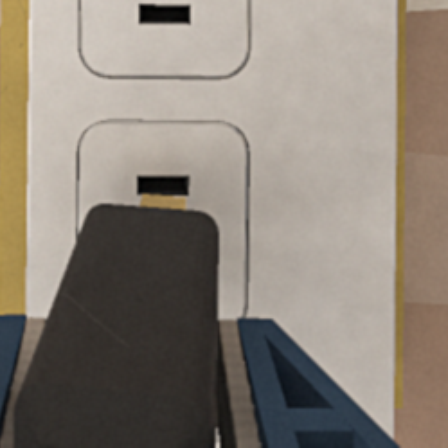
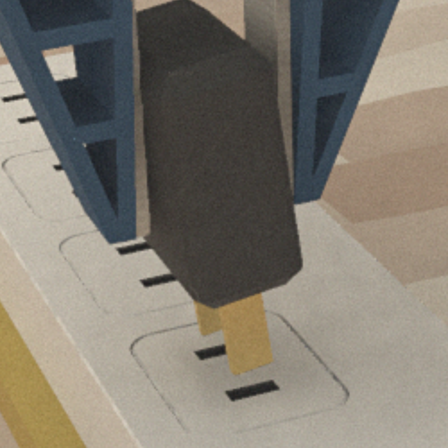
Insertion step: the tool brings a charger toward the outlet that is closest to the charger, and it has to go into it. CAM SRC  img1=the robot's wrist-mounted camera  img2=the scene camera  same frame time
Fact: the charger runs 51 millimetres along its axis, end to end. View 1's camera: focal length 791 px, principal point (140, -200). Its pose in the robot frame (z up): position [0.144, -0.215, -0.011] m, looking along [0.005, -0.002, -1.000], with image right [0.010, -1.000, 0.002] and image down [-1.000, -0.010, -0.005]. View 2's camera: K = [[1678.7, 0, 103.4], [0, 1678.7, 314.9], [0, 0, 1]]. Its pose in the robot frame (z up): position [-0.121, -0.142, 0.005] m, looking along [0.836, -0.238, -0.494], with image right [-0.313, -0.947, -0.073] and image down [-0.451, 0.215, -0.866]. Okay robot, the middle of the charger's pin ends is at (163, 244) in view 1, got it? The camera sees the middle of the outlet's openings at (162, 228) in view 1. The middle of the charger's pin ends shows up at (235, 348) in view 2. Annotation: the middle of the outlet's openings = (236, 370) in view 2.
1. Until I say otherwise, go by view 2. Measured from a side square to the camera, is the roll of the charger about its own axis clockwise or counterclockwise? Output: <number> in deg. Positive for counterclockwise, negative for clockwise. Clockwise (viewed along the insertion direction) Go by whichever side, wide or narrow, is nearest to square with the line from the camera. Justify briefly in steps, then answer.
Across its tip, its midline runs from (216, 355) to (255, 341)
Square to the camera, that would run from (215, 352) to (256, 344)
So it's rolled about 16° counterclockwise
So: 16
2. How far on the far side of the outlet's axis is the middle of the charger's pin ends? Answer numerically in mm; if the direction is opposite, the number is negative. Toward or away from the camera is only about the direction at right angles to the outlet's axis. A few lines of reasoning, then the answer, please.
View 2: tip at (235, 348), outlet at (236, 370)
View 1: tip at (163, 244), outlet at (162, 228)
Let g be the gap along the axis, d the offset away from view 2's camera, and s the offset to the right in view 2
s ≈ 0.1 mm
In view 2 it looks 3.3 mm out along the axis: 0.85 g + 0.53 d = 3.3
In view 1 it looks 2.0 mm out along the axis: 0.47 g - 0.8 d + 0.37 s = 2.0
Solving: g = 4.0 mm, d = -0.1 mm
So: -0.1
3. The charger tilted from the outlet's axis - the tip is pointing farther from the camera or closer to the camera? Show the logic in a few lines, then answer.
If it were straight, the charger would be seen about 59° from end-on
It's seen about 57° from end-on
Its tail end leans 59 - 57 = 2° closer to the camera, so its tip points farther from the camera
So: Farther
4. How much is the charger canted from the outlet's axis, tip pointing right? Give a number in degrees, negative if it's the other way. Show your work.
Tip at (235, 348)
50 mm back along its center line: (179, 41)
If it were straight, that would be at (223, 31)
The difference has a component of 44.5 px left
At about 7.42 px/mm, that's 44.5 / 7.42 = 6.0 mm
Its tail end leans asin(6.0 / 50) = 7° that way, so its tip points right
So: 7
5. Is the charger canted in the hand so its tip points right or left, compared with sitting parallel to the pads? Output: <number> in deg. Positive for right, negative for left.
7
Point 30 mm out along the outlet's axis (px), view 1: (170, 373)
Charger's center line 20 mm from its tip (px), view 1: (147, 335)
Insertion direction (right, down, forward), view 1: [0.00, 0.01, 1.00]
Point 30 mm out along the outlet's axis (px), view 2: (229, 190)
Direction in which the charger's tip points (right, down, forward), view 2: [0.19, 0.84, 0.51]
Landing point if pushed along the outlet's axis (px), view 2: (236, 370)
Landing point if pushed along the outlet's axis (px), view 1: (162, 229)
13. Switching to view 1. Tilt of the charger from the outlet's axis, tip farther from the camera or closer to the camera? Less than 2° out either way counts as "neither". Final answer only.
neither
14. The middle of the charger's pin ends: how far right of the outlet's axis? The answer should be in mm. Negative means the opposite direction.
0.0
